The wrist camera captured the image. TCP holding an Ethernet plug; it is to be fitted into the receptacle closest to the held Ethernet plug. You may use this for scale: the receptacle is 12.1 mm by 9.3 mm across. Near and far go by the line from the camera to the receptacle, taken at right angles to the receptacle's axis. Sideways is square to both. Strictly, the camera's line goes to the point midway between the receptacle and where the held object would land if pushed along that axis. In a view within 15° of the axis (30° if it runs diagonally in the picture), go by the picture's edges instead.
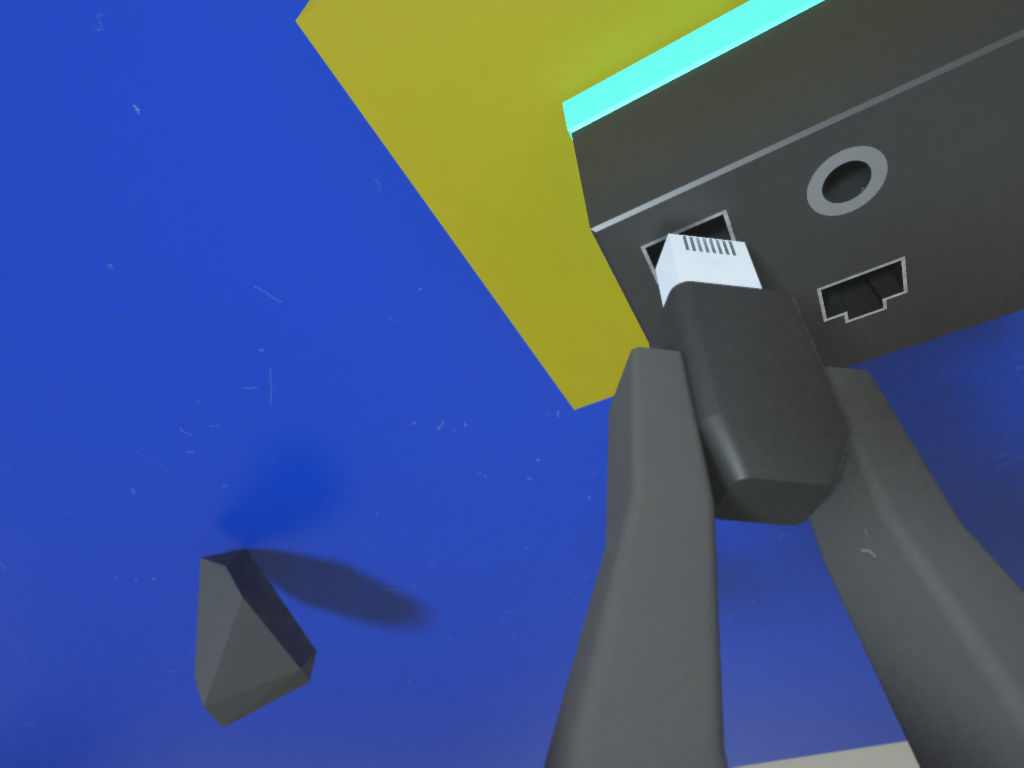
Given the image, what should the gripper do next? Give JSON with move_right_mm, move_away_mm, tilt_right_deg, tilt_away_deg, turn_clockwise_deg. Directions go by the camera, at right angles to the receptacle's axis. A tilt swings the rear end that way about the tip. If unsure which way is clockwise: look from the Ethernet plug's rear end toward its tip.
{"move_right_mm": -0.8, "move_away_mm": -0.1, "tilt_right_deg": 3, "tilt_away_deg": 0, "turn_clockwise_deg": -35}
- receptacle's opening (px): (689, 248)
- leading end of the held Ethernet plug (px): (698, 255)
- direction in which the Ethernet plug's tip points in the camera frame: [0.03, -0.75, 0.66]
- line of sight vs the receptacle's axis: 38°
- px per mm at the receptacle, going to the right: 6.8
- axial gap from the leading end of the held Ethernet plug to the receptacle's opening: 2.2 mm
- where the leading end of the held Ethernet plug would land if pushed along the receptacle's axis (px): (695, 246)
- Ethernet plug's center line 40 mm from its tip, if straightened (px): (783, 470)
